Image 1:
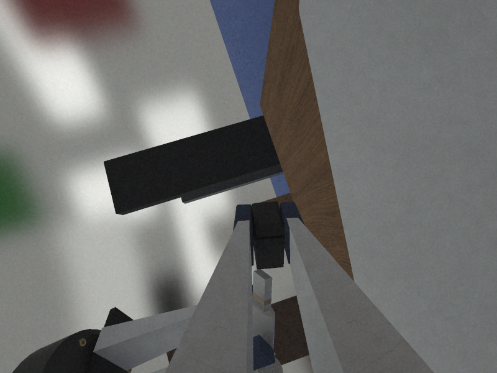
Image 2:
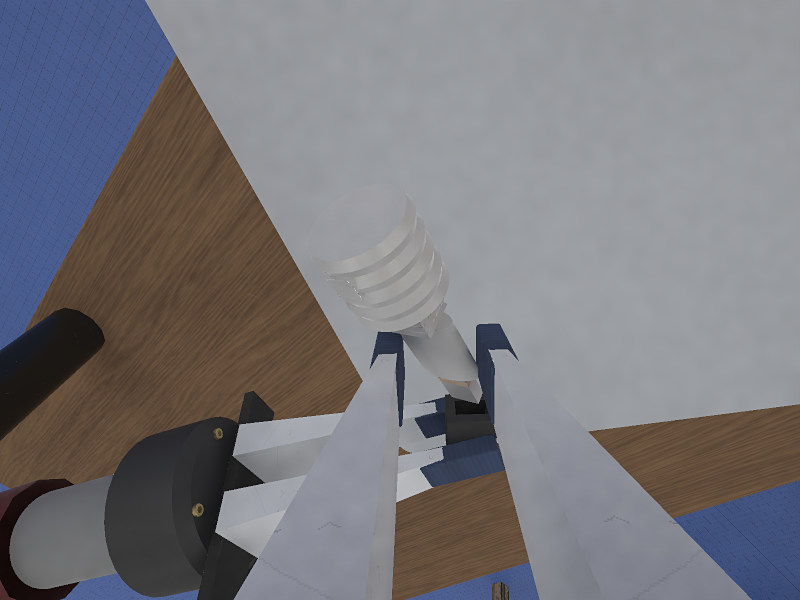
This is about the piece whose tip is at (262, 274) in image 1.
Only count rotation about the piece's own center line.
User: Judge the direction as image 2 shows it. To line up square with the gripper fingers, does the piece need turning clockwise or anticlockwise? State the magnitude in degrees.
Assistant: 27° anticlockwise
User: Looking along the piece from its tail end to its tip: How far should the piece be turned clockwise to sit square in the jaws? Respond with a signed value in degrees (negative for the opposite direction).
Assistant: -27
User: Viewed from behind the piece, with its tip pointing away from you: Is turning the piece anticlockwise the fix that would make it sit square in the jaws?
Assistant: yes
